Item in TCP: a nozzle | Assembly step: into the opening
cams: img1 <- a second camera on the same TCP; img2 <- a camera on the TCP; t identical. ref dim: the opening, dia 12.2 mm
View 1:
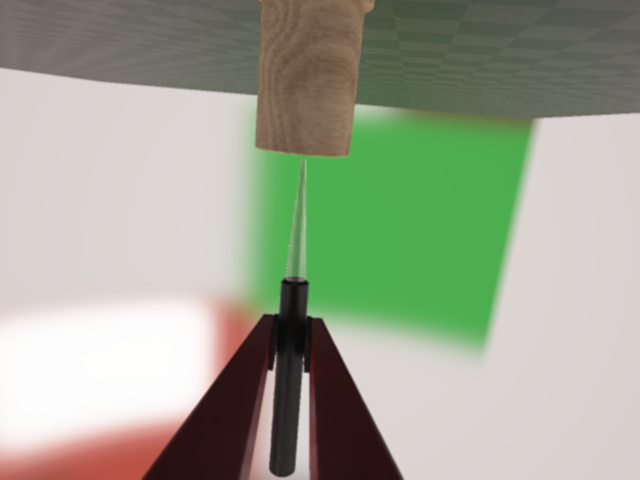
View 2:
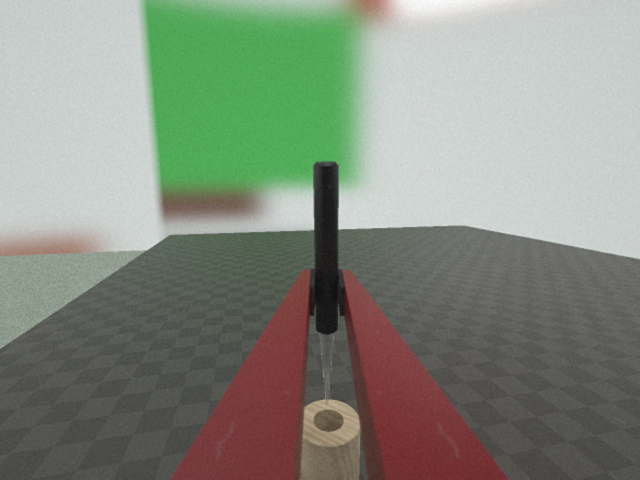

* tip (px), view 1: (303, 158)
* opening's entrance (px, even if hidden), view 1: (302, 151)
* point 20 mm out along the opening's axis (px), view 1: (296, 223)
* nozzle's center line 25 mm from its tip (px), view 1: (297, 245)
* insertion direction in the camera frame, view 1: [0.09, -0.96, -0.28]
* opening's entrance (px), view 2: (328, 420)
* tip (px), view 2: (327, 403)
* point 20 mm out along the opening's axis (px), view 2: (328, 374)
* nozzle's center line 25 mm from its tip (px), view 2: (326, 352)
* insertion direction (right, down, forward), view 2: [0.00, 0.98, 0.18]
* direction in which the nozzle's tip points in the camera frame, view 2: [0.01, 0.95, 0.30]
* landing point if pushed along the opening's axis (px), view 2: (327, 408)
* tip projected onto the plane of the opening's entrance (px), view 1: (304, 149)
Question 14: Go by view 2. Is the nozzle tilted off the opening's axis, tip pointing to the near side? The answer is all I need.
no
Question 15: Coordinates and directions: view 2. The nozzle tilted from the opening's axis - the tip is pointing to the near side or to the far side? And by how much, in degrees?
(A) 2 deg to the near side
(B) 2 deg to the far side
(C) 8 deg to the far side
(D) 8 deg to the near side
C
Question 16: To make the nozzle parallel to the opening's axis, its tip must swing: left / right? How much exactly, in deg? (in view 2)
0 deg
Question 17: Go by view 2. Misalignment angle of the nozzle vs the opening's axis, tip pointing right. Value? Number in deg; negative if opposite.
0
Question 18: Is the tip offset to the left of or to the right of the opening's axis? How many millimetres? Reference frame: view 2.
1 mm left
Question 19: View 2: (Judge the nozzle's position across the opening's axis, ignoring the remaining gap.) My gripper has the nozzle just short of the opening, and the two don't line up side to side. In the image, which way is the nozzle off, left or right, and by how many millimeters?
Left, 1 mm
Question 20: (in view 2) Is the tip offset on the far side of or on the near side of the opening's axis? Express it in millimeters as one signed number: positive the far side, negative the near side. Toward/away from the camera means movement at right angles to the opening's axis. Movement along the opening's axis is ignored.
7
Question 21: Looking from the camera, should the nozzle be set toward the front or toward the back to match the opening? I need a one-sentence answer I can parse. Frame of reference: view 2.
It should be set toward the front.
